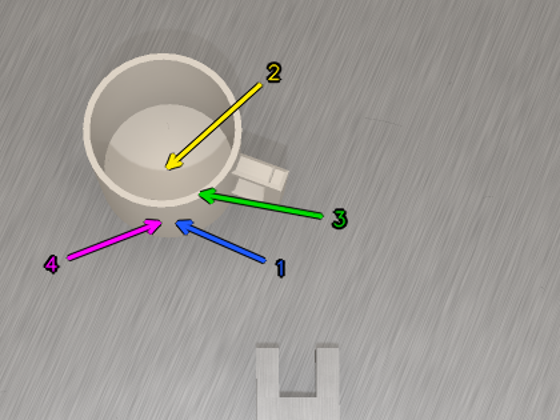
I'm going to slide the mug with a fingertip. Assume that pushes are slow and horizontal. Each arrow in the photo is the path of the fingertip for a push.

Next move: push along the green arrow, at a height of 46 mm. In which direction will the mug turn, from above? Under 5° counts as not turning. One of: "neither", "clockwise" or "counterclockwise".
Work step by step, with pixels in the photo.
The push goes from (320, 216) to (201, 194).
In the photo, it goes mostly left.
The center of mass is at (176, 156). Projected to the push's height, it's at (175, 152).
The push's line passes below the center of mass.
Pushing left, below the center of mass, turns it clockwise.
Answer: clockwise
